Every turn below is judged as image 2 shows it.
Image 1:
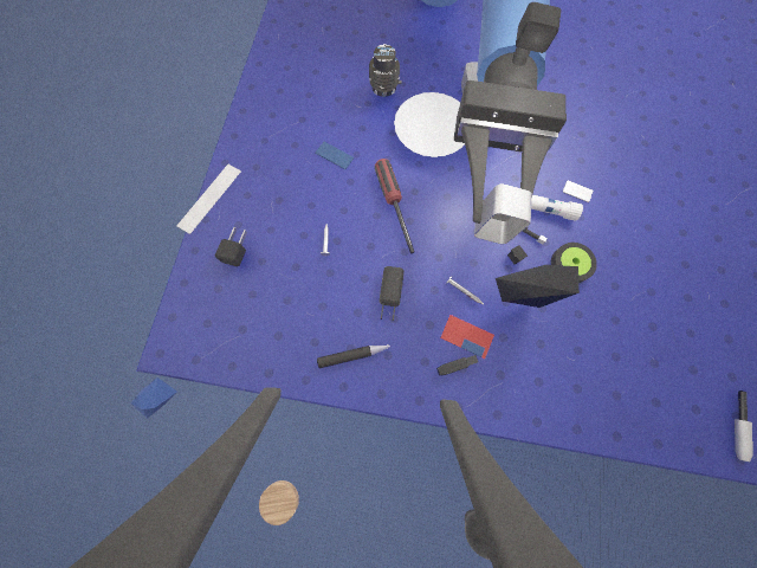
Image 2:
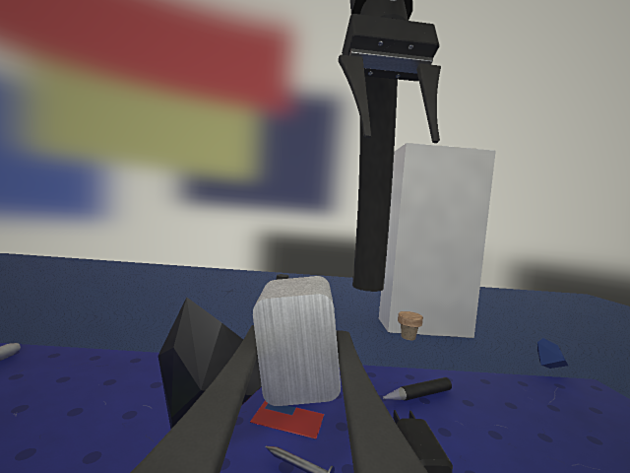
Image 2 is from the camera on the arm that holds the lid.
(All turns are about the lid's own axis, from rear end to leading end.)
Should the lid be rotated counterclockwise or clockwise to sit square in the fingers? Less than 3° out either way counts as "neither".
Clockwise

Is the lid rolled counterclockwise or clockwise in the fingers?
Counterclockwise
